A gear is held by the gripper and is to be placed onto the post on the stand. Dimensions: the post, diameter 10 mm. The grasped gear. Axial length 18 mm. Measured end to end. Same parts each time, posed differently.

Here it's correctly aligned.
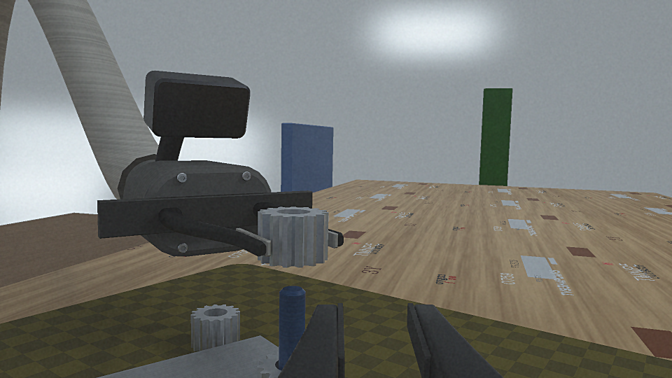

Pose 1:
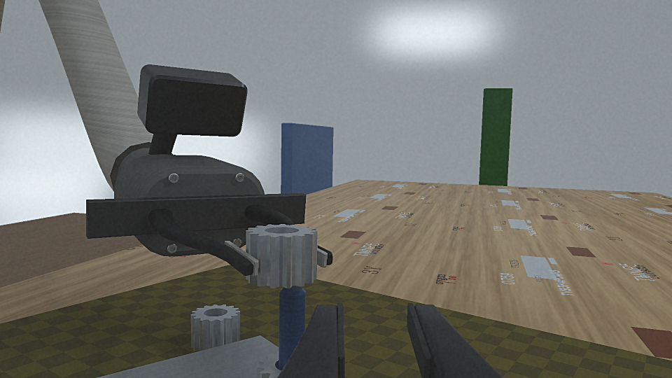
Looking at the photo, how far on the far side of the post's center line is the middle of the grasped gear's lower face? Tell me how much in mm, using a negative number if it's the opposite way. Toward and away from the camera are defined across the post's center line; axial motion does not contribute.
-2.4
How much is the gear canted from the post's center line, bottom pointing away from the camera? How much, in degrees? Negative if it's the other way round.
0

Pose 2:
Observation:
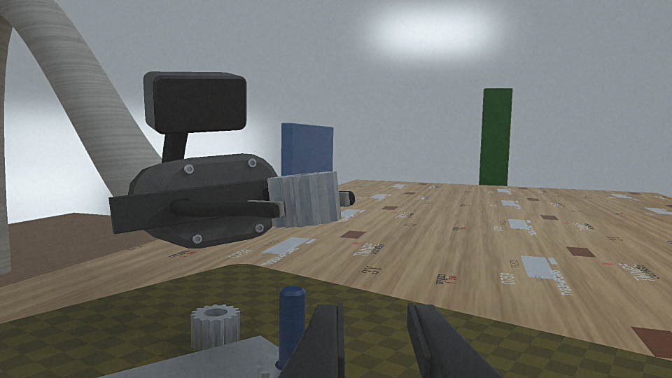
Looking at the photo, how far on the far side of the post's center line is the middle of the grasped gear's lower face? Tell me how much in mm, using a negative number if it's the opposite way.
2.1
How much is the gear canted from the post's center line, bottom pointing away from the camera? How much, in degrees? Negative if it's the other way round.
-3

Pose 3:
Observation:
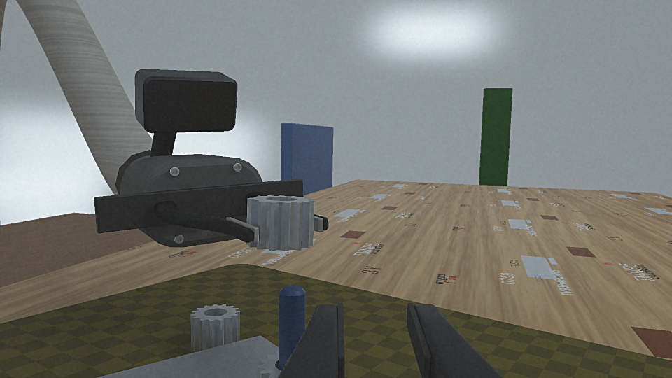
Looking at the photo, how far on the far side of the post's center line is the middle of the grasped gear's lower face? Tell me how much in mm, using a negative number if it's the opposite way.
10.1
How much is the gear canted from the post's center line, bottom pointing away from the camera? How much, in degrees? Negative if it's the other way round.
-1

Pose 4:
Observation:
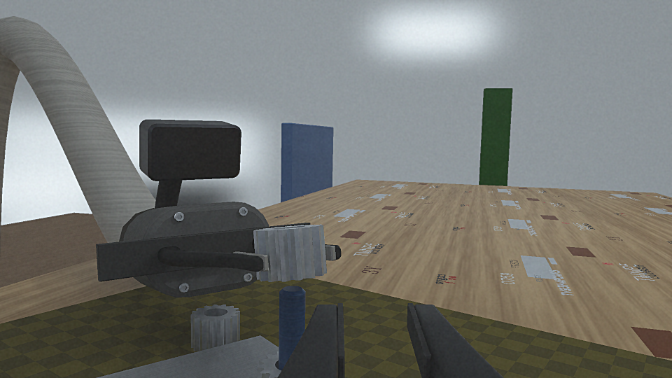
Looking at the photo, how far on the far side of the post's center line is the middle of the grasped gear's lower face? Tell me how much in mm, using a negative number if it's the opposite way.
-1.6
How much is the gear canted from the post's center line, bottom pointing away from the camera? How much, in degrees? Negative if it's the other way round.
-8

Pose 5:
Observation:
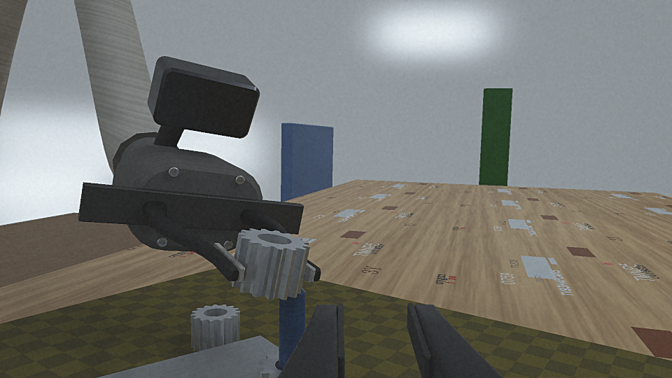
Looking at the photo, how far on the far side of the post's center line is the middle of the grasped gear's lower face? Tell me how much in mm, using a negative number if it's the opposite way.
-4.3
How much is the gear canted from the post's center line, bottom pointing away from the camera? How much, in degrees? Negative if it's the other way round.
3

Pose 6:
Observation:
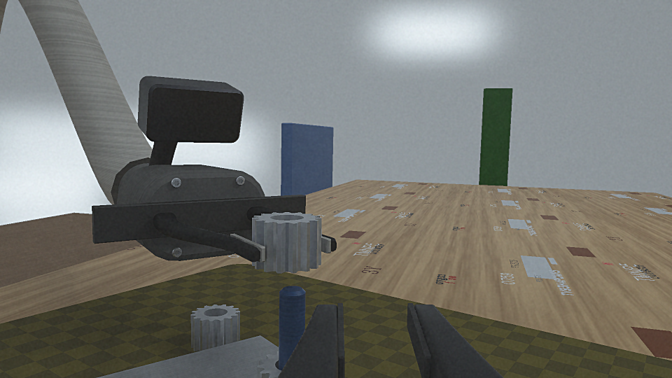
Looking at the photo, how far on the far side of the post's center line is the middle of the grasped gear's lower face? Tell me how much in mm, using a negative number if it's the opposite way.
2.8
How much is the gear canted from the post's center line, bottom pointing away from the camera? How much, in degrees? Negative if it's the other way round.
0

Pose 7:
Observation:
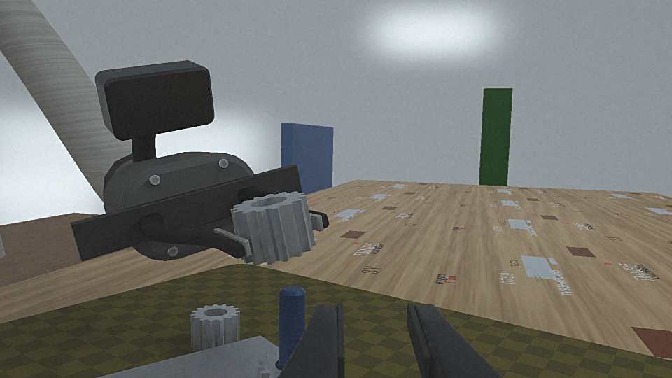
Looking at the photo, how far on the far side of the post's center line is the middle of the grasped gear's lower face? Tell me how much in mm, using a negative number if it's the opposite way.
-11.7
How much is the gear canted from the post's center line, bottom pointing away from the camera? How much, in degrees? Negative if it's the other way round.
5
